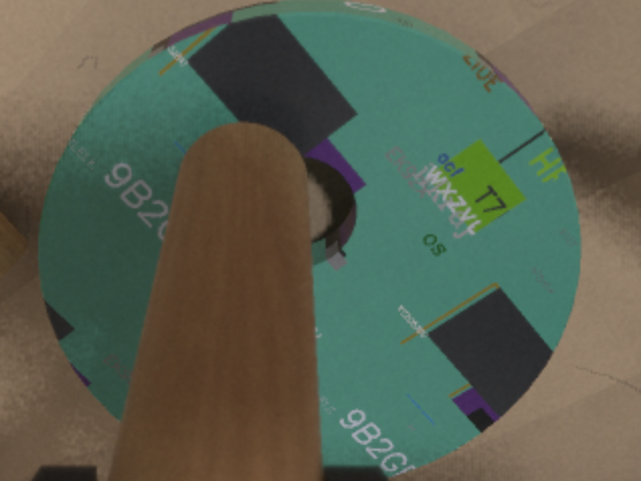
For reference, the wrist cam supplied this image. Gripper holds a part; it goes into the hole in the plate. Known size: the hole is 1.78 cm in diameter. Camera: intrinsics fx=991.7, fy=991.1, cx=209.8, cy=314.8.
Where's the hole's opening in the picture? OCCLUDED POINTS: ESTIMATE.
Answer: [294, 213]
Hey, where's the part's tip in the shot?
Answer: [242, 184]
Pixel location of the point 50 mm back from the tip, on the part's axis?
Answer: [223, 407]
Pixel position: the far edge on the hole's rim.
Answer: [290, 268]
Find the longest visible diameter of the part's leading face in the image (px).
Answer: 130 px
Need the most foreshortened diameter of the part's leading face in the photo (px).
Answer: 119 px
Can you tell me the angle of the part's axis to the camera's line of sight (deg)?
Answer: 24°
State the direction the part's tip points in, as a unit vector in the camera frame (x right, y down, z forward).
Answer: [0.06, -0.52, 0.85]
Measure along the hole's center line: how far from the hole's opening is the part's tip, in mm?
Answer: 6.8 mm
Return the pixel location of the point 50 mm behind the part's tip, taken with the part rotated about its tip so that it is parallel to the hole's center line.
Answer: [216, 407]
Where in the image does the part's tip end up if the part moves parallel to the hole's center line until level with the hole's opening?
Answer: [245, 164]
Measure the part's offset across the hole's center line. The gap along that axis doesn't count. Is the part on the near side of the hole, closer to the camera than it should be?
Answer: Yes
